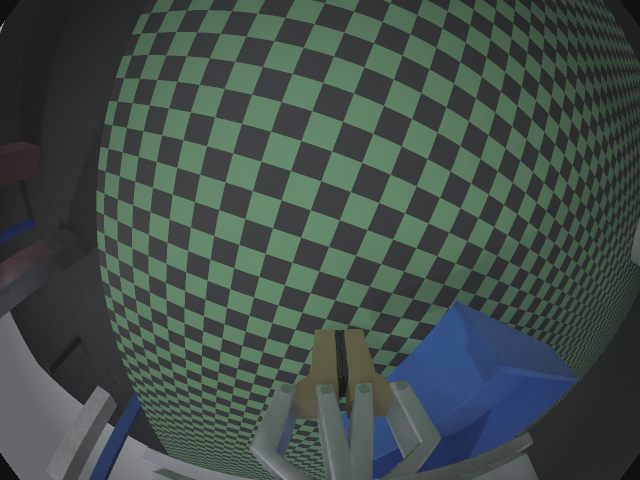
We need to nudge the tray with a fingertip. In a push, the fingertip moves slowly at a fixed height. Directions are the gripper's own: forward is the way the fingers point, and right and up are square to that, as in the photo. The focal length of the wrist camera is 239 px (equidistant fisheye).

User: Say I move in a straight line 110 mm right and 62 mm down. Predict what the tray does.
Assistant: It slides, and turns clockwise by about 20° (seen from above).

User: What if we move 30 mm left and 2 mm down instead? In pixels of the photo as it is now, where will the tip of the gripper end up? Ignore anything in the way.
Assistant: (282, 341)
